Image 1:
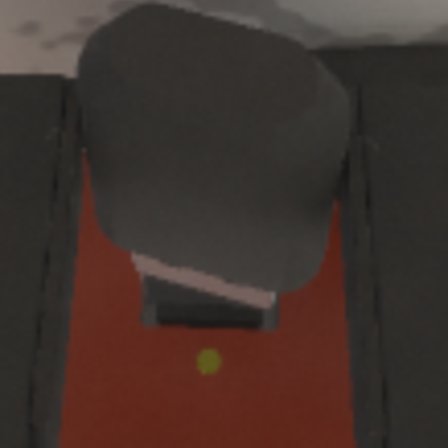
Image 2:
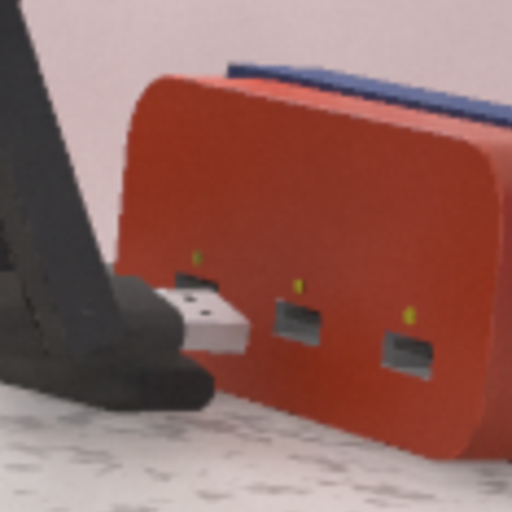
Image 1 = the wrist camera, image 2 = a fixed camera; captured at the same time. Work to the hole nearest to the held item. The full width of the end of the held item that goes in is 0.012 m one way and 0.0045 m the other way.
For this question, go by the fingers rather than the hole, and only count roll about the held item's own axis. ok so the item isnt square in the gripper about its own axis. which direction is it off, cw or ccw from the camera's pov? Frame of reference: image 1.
cw
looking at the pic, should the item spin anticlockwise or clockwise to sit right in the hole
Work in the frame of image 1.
anticlockwise
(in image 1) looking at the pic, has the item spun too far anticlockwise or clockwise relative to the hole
clockwise
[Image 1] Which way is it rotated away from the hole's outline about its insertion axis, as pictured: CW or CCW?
CW
